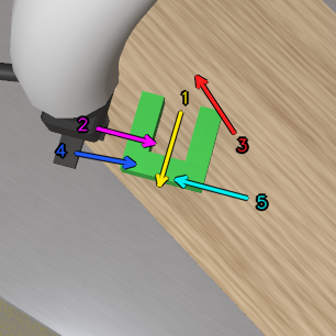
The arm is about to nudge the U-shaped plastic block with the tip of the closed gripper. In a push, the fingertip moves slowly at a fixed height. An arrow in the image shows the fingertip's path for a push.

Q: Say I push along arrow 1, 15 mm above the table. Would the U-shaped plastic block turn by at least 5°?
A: No.
